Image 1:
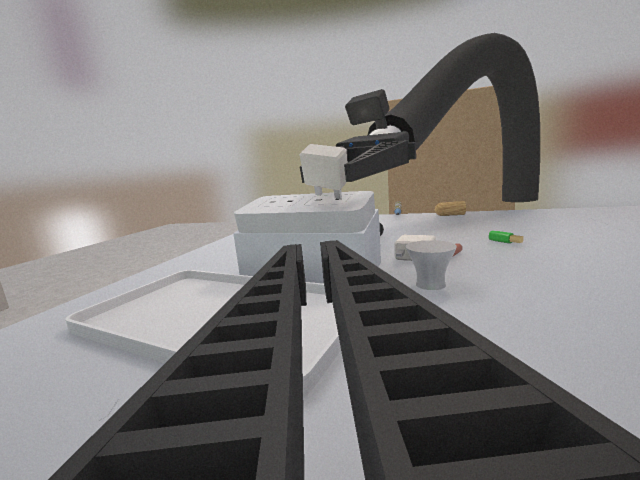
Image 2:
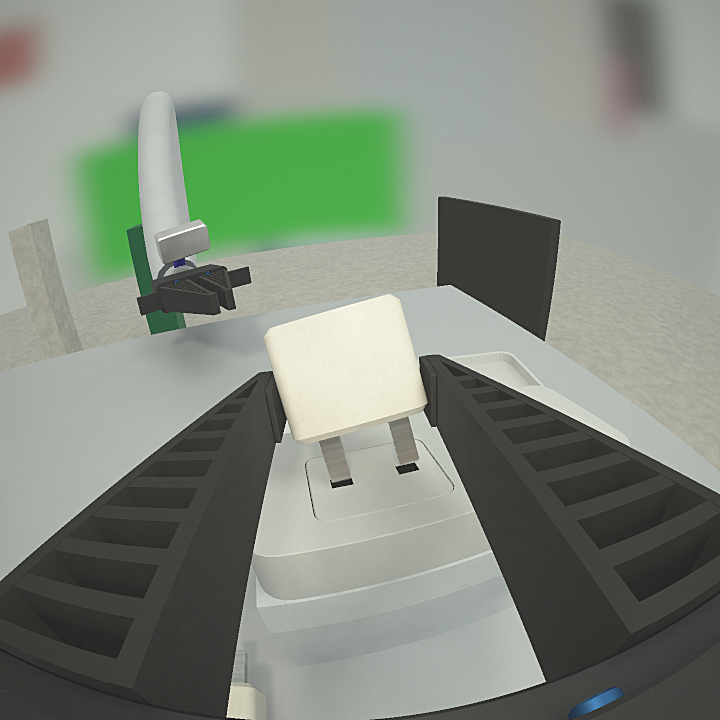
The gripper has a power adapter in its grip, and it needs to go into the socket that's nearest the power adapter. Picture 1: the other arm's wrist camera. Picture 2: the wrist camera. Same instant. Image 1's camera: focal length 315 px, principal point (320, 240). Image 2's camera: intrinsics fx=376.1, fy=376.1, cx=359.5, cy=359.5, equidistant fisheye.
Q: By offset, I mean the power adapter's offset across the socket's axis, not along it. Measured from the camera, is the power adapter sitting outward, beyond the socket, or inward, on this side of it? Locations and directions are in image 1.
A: Outward
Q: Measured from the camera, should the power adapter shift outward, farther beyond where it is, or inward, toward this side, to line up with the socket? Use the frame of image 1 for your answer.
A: Inward
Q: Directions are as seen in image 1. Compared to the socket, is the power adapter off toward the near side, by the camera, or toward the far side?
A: Toward the far side, 1.4 mm.
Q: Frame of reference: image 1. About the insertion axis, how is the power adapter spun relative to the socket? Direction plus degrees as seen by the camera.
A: CW 9°
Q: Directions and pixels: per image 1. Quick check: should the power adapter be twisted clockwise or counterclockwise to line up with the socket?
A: counterclockwise
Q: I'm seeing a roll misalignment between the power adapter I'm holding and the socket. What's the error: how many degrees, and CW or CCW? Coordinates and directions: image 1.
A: 9° CW
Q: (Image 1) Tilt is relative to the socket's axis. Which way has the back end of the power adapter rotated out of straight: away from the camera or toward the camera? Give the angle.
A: Toward the camera, 20°
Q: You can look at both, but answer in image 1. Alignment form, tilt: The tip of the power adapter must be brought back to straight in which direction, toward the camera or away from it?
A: The tip must be brought back 20° toward the camera.
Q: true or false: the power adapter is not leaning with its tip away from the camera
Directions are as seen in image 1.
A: false
